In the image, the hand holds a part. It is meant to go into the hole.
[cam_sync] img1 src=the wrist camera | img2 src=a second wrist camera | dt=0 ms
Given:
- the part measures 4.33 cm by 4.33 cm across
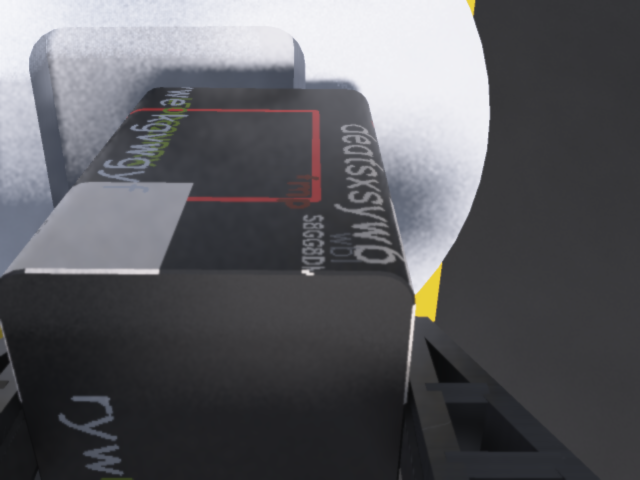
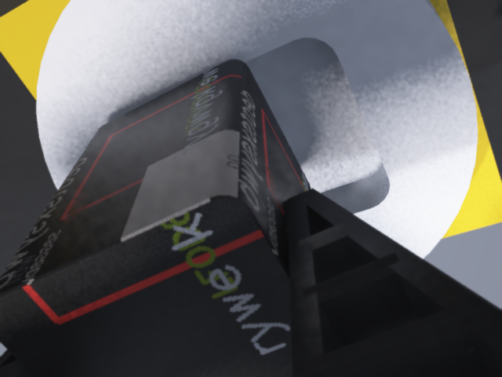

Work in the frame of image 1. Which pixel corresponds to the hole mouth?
[179, 157]
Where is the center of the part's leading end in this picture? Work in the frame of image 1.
[258, 193]
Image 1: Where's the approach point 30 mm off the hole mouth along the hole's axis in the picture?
[176, 223]
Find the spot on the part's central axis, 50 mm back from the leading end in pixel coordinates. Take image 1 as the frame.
[231, 343]
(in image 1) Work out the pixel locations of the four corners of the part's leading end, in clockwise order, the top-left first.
[139, 86], [370, 89], [360, 284], [162, 282]
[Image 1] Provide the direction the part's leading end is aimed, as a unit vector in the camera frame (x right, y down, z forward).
[-0.01, -0.47, 0.88]
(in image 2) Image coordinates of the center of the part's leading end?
[206, 164]
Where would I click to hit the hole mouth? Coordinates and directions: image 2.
[272, 155]
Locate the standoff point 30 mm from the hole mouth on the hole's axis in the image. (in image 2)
[258, 222]
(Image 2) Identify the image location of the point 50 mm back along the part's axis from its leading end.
[188, 286]
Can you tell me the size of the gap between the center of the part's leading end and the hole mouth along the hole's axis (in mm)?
5.0 mm
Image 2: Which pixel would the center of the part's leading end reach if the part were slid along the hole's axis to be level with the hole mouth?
[210, 155]
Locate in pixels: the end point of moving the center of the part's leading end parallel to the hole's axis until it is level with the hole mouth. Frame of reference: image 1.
[256, 183]
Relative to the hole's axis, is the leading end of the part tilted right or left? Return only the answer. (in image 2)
left
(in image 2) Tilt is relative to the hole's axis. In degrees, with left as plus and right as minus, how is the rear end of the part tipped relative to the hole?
-7°
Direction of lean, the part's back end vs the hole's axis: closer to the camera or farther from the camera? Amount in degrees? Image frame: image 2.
closer, 7 deg
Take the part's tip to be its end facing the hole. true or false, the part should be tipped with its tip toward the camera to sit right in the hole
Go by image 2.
true
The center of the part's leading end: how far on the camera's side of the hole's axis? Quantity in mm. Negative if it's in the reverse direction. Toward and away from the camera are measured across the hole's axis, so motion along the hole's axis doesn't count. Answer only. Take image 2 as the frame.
-5.7
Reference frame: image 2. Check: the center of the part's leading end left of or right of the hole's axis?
left
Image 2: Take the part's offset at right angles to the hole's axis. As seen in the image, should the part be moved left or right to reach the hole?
Right
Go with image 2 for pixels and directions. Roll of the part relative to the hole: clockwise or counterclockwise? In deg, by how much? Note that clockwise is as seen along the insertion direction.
counterclockwise, 1 deg
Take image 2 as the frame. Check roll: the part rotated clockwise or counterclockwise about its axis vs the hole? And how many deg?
counterclockwise, 1 deg
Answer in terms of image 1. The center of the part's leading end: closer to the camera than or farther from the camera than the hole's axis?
farther
